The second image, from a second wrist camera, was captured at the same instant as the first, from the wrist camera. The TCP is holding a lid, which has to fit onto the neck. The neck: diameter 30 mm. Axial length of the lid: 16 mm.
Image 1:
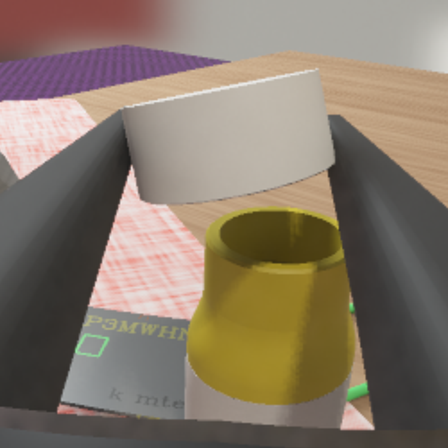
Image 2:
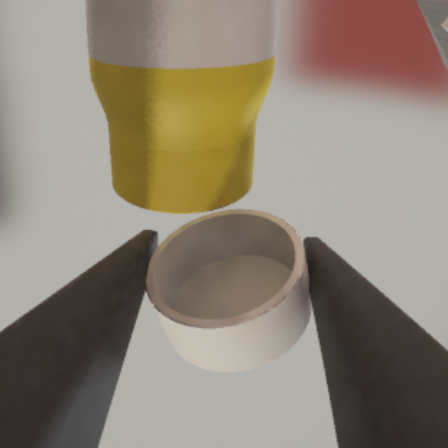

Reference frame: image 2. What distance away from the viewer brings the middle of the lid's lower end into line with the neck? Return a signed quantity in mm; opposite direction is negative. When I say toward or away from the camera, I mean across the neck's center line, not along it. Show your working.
Image 2: leading end at (222, 261), neck at (182, 181)
Image 1: leading end at (237, 178), neck at (281, 234)
Let g be the gap along the axis, d the offset away from image 2's camera, and s the offset to the right in image 2
s ≈ 8.9 mm
In image 2 it looks 17.1 mm out along the axis: 0.9 g - 0.43 d + 0.02 s = 17.1
In image 1 it looks 9.2 mm out along the axis: 0.9 g + 0.43 d - 0.01 s = 9.2
Solving: g = 14.6 mm, d = -8.9 mm
So: 8.9

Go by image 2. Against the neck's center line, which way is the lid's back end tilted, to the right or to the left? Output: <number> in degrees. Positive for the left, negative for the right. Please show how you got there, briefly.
Leading end at (222, 261)
10 mm back along its center line: (232, 292)
If it were straight, that would be at (221, 298)
The difference has a component of 11.0 px to the right
At about 4.44 px/mm, that's 11.0 / 4.44 = 2.5 mm
Its back end leans asin(2.5 / 10) = 14° that way, so its leading end points to the left
So: -14

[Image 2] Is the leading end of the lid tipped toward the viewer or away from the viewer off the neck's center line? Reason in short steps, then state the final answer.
Leading end at (222, 261)
10 mm back along its center line: (232, 292)
If it were straight, that would be at (221, 298)
The difference has a component of 4.7 px away from the viewer
At about 2.74 px/mm, that's 4.7 / 2.74 = 1.7 mm
Its back end leans asin(1.7 / 10) = 10° that way, so its leading end points toward the viewer
So: Toward
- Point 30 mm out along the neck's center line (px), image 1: (292, 85)
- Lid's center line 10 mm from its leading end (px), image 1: (226, 123)
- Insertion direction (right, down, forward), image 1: [-0.03, 0.98, 0.19]
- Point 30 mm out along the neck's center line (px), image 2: (183, 292)
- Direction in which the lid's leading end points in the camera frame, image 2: [-0.24, -0.77, -0.60]
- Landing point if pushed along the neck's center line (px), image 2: (225, 201)
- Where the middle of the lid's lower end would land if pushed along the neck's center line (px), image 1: (233, 252)
